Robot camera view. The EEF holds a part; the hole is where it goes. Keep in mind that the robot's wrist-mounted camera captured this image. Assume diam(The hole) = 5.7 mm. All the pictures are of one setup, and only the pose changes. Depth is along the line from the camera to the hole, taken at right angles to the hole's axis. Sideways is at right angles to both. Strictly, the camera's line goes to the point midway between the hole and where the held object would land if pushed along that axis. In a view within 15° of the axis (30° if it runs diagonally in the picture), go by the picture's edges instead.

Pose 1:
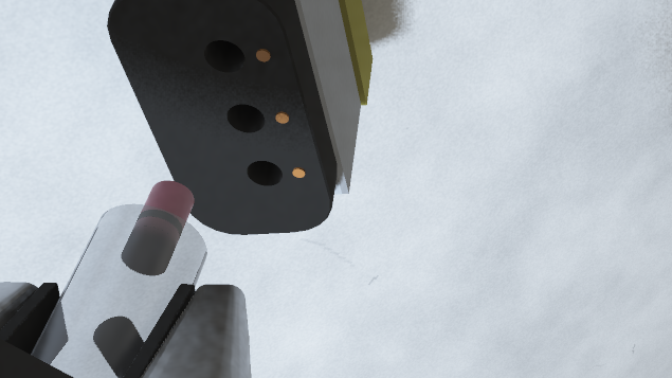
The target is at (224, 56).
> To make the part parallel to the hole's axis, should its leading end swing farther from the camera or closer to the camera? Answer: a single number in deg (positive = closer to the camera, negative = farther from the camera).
-2

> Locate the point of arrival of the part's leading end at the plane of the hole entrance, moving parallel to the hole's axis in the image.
(222, 45)

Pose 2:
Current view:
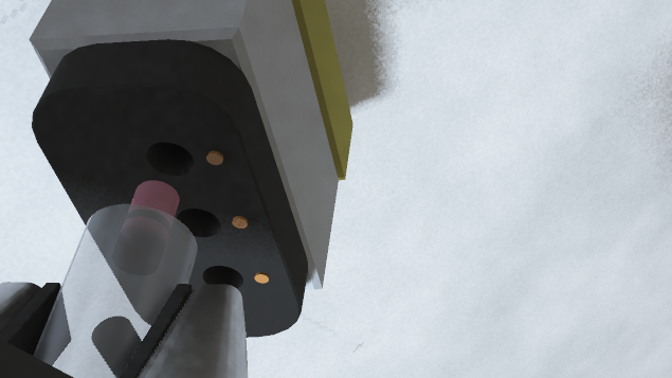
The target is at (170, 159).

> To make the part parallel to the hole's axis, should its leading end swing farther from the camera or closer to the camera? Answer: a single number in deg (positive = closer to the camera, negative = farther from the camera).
0

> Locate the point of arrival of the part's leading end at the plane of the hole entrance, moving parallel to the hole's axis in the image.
(170, 159)

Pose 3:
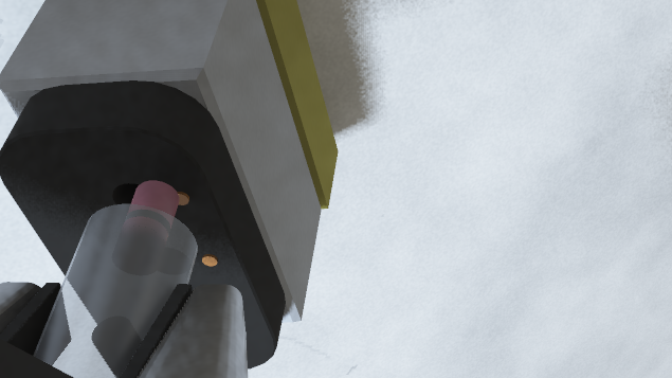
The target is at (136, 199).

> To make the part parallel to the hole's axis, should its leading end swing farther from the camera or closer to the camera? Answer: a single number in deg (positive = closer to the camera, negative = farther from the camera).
0

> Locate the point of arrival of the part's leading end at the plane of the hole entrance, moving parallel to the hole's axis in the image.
(163, 181)

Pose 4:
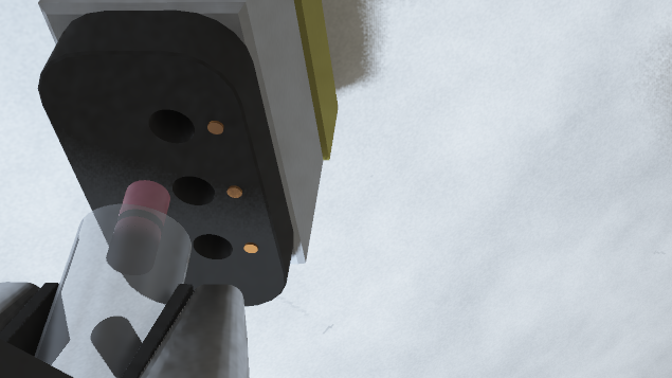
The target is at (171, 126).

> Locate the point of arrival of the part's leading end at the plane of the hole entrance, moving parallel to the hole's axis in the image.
(171, 128)
